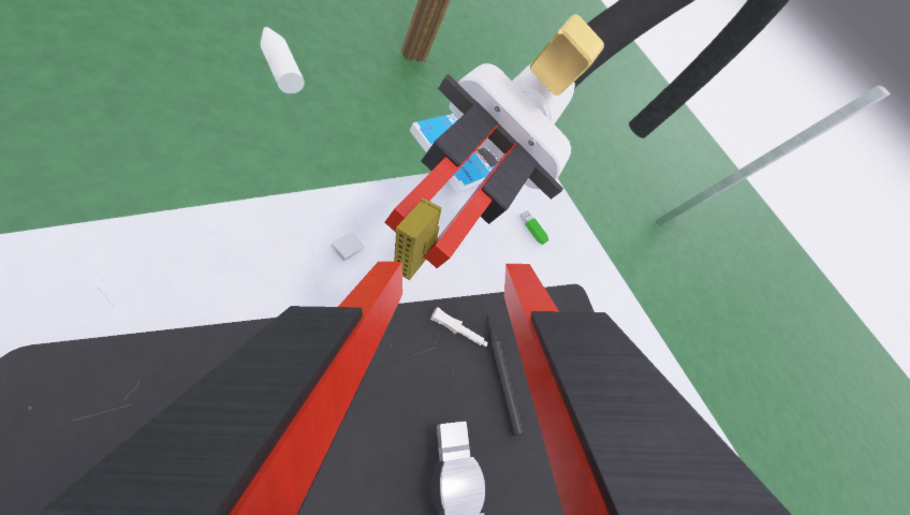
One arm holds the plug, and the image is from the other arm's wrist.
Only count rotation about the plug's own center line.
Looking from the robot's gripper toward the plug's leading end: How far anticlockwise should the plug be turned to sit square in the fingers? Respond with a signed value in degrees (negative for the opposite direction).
+22
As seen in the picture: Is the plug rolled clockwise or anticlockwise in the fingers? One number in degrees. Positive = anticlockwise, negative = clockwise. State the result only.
+22
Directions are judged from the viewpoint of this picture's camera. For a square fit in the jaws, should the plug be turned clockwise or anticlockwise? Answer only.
clockwise
